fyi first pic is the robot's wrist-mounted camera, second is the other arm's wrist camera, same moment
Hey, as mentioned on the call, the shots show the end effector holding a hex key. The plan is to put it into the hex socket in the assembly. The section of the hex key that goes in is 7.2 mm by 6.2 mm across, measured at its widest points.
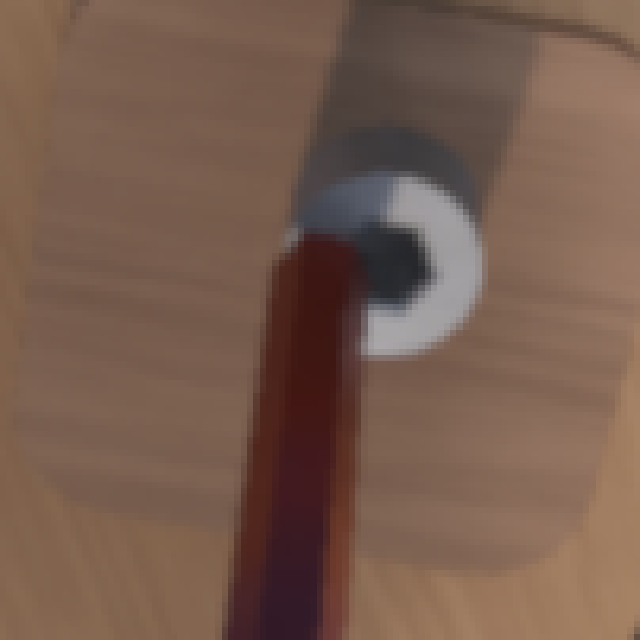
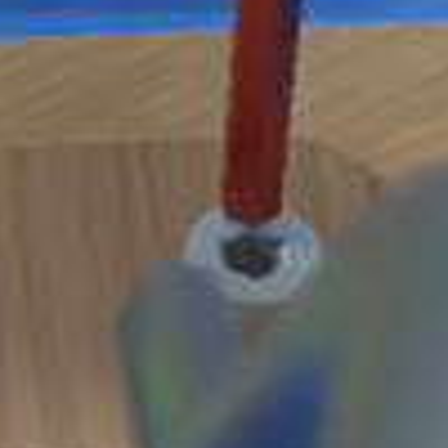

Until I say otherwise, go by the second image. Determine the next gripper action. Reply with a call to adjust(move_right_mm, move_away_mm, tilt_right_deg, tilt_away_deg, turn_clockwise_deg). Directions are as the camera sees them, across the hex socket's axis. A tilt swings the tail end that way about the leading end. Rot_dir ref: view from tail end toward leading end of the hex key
adjust(1.2, -4.3, 2, 1, 0)
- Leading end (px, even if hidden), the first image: [321, 269]
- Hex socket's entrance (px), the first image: [382, 266]
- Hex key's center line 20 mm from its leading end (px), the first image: [307, 410]
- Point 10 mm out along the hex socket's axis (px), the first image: [380, 327]
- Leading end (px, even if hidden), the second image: [249, 208]
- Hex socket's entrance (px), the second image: [254, 251]
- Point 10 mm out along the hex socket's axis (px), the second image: [264, 188]
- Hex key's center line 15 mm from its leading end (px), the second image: [258, 110]
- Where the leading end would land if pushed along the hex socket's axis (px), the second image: [247, 220]
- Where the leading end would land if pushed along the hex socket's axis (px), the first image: [322, 257]
